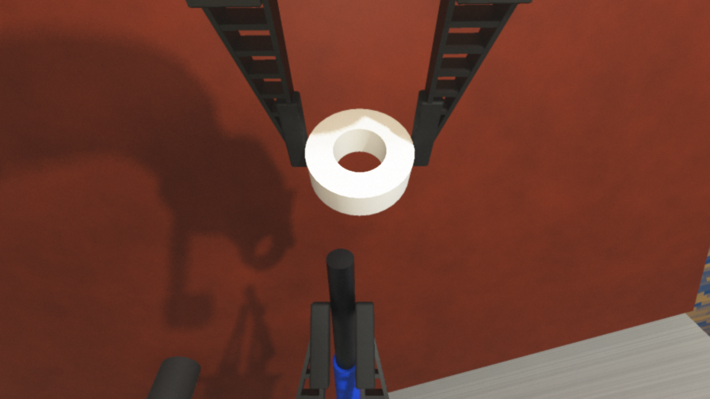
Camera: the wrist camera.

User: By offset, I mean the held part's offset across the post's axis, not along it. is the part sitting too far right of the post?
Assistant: yes

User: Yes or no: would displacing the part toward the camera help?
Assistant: Yes

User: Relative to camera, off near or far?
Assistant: Far

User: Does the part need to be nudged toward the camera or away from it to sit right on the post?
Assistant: Toward it

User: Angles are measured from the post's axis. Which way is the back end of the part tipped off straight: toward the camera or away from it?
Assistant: The back end is tipped toward the camera.
